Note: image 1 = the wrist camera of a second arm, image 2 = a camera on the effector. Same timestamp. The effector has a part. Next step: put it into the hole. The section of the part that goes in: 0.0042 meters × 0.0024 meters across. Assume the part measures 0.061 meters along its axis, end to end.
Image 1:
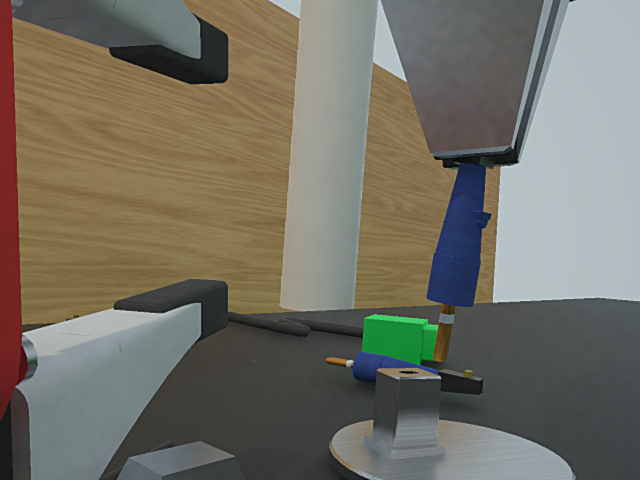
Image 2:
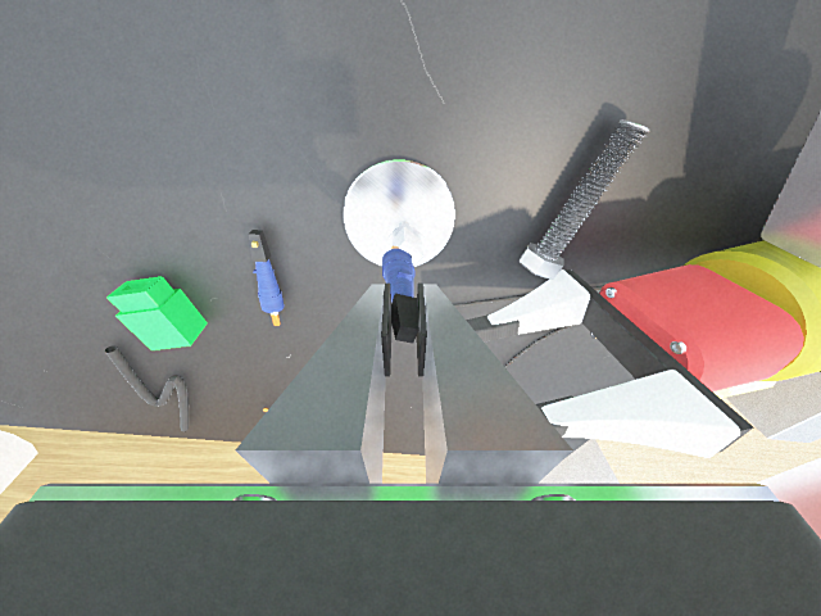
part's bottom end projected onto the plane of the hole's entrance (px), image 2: [395, 244]
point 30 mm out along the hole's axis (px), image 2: [411, 296]
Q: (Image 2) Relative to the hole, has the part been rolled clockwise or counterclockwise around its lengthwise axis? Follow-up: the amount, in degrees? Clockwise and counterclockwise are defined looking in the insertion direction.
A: Can't tell exactly from this view: somewhere between 11.0° counterclockwise and 44.0° counterclockwise. A closer look or another angle would help.
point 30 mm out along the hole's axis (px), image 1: [417, 243]
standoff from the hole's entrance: 2.8 mm
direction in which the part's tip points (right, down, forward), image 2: [-0.08, -0.54, 0.84]
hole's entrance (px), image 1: [408, 372]
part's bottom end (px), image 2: [395, 248]
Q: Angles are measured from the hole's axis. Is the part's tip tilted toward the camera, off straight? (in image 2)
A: No.
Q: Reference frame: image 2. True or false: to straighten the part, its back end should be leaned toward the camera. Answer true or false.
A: false
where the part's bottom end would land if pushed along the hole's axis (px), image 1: [438, 372]
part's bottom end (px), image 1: [439, 360]
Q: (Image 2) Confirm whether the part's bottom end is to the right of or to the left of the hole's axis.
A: left
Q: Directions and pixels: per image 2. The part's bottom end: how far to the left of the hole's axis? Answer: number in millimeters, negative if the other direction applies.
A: 5.5
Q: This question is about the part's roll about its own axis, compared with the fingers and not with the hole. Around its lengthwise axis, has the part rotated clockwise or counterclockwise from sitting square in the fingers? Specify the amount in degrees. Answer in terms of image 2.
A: Unclear from this view: somewhere between 25.0° clockwise and 8.0° counterclockwise. A closer look or another angle would help.
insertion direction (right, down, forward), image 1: [-0.07, 1.00, -0.04]
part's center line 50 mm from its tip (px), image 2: [403, 311]
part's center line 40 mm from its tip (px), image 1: [468, 192]
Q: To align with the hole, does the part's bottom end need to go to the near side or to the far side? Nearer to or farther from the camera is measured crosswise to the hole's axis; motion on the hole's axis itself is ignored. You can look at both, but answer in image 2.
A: far side
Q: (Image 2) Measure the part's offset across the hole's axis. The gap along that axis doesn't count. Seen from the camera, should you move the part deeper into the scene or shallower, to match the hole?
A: Deeper
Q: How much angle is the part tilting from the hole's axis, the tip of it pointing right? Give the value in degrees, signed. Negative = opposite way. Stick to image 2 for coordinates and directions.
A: -3.0
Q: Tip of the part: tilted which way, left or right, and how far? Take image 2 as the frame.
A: 3.0° to the left
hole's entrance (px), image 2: [407, 256]
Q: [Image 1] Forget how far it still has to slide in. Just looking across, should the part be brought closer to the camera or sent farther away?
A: closer
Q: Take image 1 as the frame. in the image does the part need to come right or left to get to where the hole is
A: left
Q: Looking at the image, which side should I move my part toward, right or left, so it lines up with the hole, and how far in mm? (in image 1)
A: Left, 6.9 mm
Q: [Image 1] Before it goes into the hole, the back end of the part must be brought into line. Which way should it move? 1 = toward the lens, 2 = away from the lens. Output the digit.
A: 2
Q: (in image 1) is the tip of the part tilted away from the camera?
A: yes
